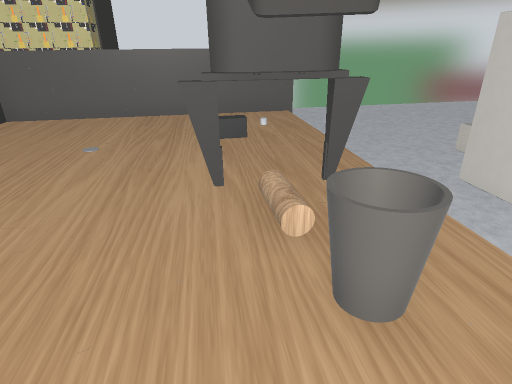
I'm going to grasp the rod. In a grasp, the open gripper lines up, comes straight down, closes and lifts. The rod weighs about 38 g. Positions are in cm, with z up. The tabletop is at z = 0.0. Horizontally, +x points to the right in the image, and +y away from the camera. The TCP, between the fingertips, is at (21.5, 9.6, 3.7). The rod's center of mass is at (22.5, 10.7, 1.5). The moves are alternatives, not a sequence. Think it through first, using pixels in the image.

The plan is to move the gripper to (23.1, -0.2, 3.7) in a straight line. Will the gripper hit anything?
Path of the gripper's tip: (274, 182) to (306, 239)
Height above the table: 3.7 cm to 3.7 cm
After 7.7 cm, a finger hits the cup at (372, 167).
Answer: Yes.

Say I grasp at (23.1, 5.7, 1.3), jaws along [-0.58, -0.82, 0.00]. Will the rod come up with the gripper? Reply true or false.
Open fingertips: (264, 253) and (318, 207)
Their height above the table: 1.3 cm
Way in: clear.
The fingers overlap it by 1.7 cm from their tips.
They only catch its edge, so the first finger pushes it aside.
Answer: false

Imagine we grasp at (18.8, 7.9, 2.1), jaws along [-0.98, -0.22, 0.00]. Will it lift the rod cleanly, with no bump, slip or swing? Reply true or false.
Open fingertips: (191, 212) and (293, 201)
Their height above the table: 2.1 cm
Way in: a finger hits the rod at (292, 192).
Answer: false

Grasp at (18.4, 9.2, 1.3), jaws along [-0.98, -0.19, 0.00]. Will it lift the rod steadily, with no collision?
Open fingertips: (190, 213) and (287, 203)
Their height above the table: 1.3 cm
Way in: a finger hits the rod at (289, 189).
Answer: No.

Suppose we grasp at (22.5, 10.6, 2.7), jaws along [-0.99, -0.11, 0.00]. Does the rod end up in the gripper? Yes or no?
Open fingertips: (236, 191) and (329, 186)
Their height above the table: 2.7 cm
Way in: clear.
The fingers overlap it by 0.3 cm from their tips.
They meet a corner or a slope.
That's too steep for friction to hold.
Answer: No
